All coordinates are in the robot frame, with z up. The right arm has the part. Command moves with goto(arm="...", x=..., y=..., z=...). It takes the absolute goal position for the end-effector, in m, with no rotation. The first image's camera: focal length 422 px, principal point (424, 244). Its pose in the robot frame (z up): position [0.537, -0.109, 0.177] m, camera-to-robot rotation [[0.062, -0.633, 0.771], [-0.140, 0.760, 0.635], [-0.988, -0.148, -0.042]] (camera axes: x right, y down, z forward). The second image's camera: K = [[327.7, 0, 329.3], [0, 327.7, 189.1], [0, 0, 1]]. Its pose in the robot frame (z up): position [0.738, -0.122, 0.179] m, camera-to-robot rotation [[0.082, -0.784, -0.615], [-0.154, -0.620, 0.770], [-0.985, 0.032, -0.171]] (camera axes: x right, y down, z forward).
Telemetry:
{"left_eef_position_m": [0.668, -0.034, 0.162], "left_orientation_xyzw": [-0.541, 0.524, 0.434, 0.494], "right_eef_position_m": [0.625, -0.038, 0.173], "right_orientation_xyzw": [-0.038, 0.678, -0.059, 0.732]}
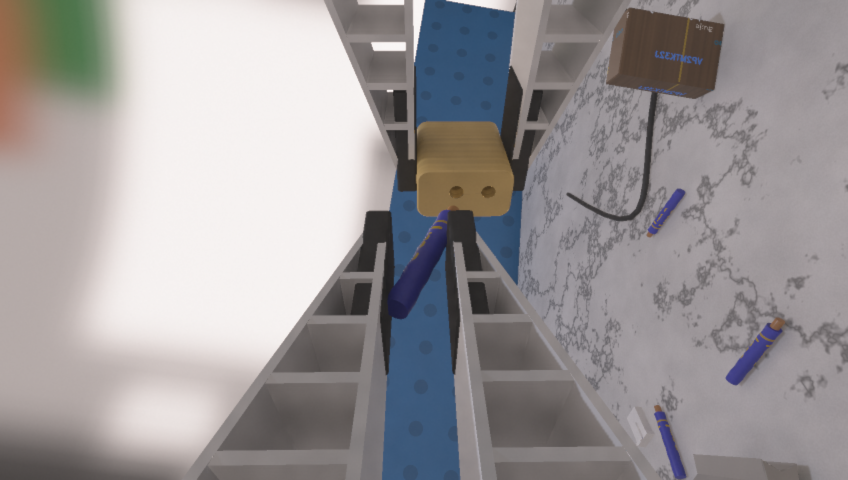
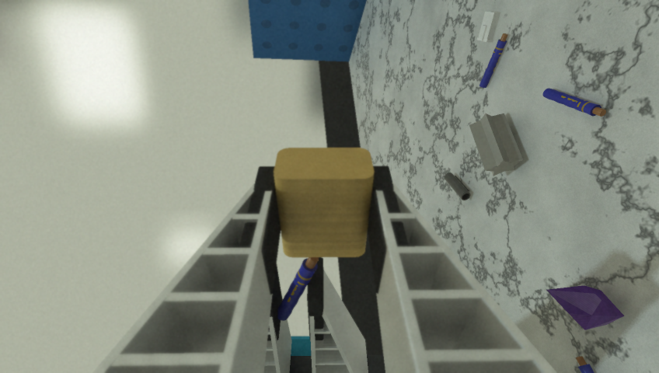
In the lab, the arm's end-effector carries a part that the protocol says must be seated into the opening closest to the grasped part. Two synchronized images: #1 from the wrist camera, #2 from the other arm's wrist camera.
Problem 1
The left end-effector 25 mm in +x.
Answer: goto(arm="left", x=0.693, y=-0.034, z=0.162)
